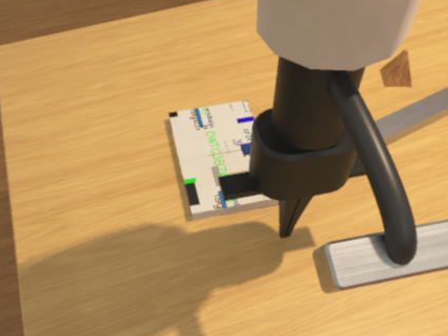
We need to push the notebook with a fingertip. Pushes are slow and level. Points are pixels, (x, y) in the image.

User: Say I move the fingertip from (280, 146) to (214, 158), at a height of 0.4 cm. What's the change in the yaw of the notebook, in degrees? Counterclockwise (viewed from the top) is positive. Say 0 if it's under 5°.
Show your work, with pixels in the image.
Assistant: In the image, it goes mostly left.
The center of mass is at (222, 155).
The push's line passes through the center of mass.
Pushing left, through the center of mass, slides it with almost no turn.
Answer: 0
